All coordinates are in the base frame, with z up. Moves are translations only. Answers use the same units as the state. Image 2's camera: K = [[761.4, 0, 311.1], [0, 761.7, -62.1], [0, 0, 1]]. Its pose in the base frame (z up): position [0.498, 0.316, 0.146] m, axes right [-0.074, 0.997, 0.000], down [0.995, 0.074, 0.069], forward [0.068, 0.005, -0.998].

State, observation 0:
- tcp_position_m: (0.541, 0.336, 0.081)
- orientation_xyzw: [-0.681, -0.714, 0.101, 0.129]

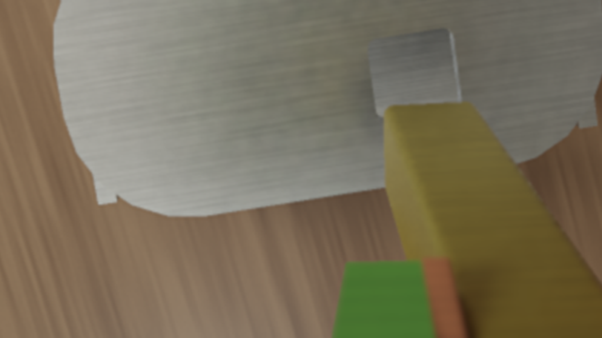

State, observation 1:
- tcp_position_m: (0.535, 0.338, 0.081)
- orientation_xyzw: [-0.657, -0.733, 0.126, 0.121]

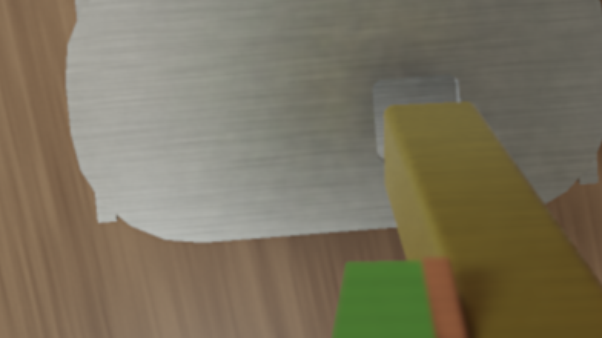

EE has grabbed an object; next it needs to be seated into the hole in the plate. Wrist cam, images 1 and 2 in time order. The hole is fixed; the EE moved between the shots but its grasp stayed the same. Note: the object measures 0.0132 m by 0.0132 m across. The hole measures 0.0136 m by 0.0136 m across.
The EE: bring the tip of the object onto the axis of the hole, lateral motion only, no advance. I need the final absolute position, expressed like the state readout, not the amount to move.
(0.535, 0.338, 0.081)

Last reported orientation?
[-0.657, -0.733, 0.126, 0.121]

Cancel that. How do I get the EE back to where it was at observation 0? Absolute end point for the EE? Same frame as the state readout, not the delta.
(0.541, 0.336, 0.081)
